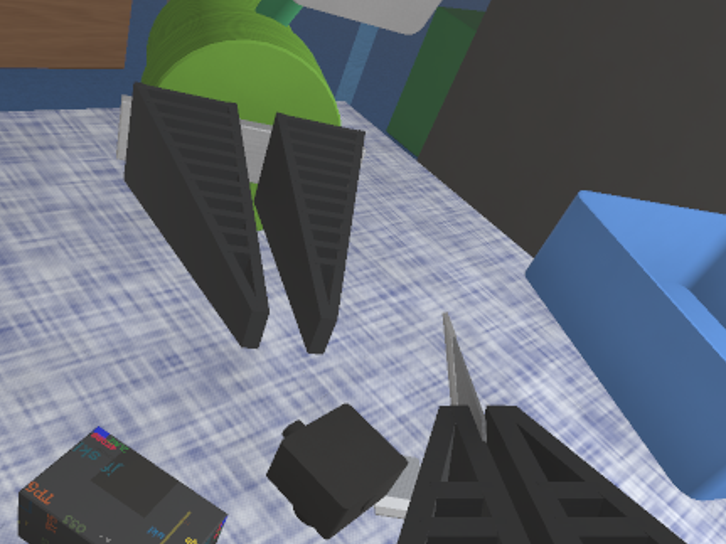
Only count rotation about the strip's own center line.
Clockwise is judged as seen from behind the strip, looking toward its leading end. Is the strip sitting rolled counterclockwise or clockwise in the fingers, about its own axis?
Counterclockwise
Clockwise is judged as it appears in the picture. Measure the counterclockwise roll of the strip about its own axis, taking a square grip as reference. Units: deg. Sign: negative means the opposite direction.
10
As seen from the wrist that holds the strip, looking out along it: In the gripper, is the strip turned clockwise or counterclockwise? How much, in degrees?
Counterclockwise, 10°
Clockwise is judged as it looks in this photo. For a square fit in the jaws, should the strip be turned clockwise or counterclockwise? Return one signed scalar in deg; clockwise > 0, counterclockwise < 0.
10
